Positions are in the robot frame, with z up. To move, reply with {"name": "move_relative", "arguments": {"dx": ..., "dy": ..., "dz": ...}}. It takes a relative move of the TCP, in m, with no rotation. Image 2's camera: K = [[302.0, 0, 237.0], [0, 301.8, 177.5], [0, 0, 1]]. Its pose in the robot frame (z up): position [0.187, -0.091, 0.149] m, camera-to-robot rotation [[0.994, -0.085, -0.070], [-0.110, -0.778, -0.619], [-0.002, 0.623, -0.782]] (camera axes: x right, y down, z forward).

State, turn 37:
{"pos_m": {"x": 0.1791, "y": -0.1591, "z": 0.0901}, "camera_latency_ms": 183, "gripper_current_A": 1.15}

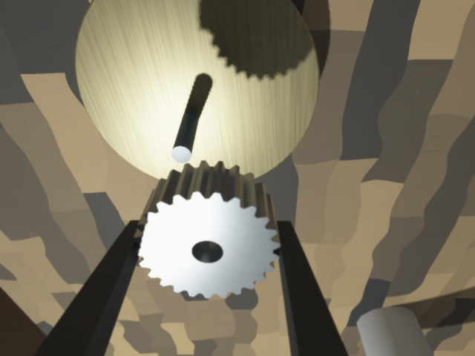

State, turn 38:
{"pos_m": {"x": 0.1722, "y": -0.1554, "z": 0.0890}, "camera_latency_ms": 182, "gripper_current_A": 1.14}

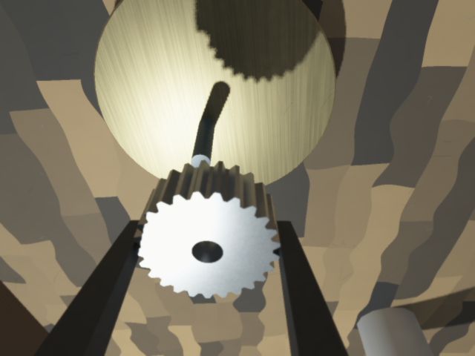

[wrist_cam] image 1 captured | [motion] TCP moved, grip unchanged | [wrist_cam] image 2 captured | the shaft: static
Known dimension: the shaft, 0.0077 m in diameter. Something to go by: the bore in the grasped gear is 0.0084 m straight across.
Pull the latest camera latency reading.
182 ms

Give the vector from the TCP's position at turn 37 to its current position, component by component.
{"x": -0.0069, "y": 0.0037, "z": -0.0011}
